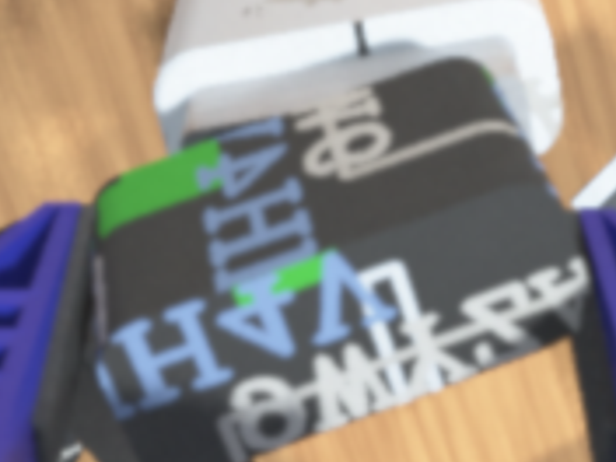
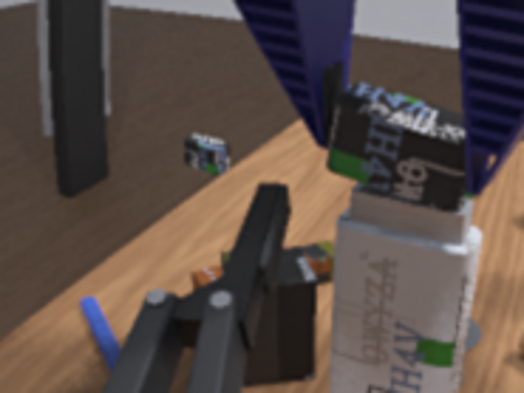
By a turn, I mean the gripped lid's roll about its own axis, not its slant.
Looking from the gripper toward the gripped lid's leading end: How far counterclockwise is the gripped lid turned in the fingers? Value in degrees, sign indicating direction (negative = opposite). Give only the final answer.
17

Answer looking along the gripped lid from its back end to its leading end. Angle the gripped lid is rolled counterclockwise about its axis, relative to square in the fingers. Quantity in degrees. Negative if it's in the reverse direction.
17

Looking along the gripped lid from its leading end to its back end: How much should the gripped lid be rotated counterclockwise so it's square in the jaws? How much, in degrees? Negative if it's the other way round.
17
